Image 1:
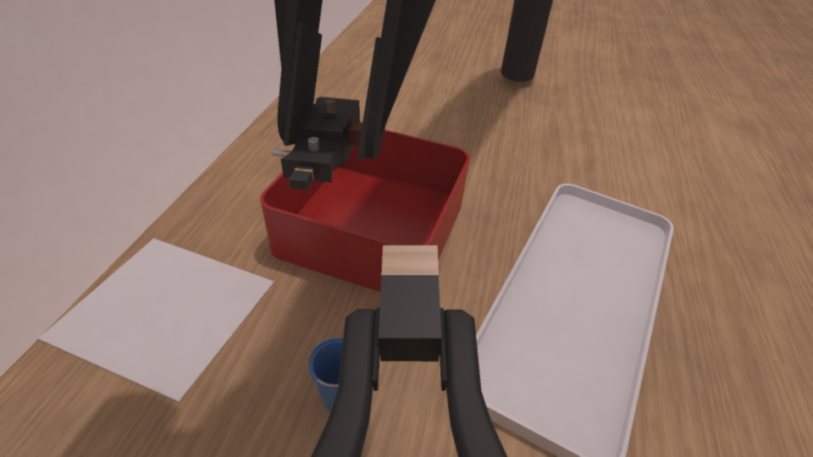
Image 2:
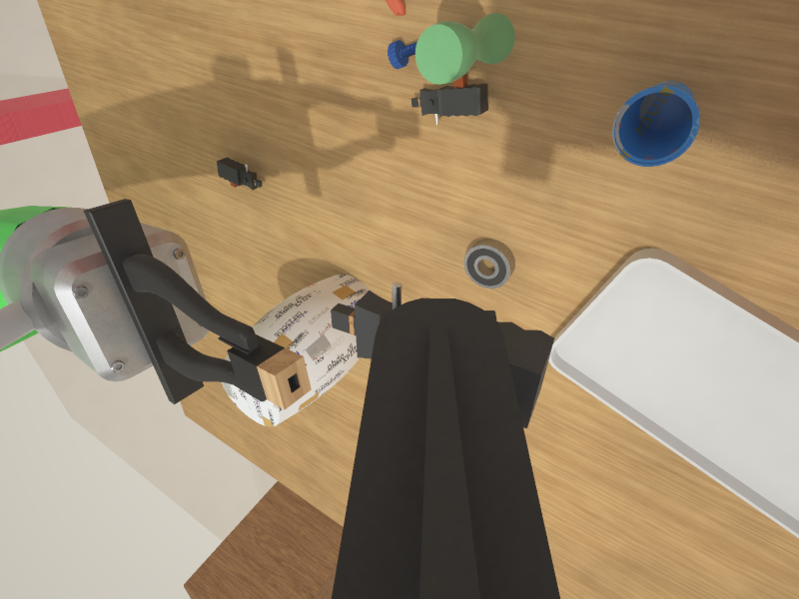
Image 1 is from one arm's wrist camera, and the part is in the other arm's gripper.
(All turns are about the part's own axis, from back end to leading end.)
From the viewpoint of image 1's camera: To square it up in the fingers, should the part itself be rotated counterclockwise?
No

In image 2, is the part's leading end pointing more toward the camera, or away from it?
Away
